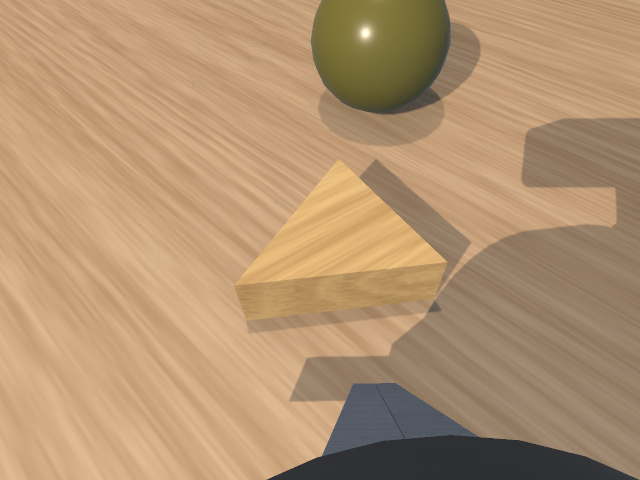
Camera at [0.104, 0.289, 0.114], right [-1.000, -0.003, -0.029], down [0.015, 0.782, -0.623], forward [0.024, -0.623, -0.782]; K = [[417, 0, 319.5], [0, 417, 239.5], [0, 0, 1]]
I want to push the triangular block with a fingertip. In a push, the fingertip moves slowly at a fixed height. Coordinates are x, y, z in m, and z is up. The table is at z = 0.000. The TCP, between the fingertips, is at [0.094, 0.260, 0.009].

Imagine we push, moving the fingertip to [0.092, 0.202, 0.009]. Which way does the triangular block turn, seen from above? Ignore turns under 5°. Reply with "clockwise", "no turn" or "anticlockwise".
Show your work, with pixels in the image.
The push goes from [374, 414] to [365, 230].
In the image, it goes mostly up.
The center of mass is at [340, 249].
The push's line passes right of the center of mass.
Pushing up, right of the center of mass, turns it counterclockwise.
Answer: anticlockwise
